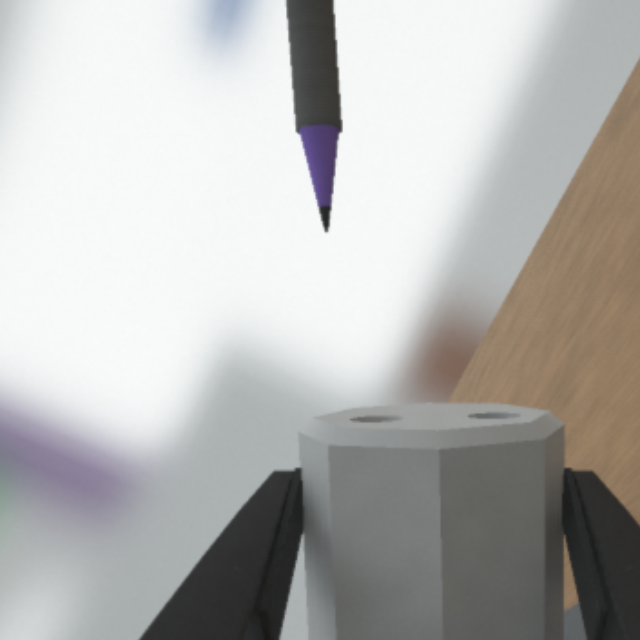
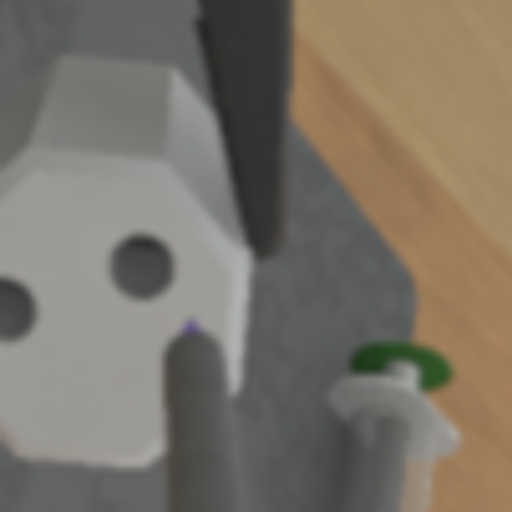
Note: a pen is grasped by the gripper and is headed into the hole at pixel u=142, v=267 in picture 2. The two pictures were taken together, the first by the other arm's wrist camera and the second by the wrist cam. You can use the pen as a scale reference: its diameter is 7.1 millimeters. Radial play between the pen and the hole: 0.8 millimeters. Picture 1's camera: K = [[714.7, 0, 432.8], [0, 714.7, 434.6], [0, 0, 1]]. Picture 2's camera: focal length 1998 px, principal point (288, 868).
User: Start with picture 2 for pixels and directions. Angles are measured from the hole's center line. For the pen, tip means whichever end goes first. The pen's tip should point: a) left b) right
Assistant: b
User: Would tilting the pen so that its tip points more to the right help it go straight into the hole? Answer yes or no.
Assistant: yes
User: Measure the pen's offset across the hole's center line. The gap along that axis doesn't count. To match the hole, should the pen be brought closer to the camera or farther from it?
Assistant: Farther
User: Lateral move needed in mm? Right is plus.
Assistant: -6.4 mm
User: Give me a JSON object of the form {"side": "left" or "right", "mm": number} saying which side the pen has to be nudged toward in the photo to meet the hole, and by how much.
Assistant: {"side": "left", "mm": 6.4}
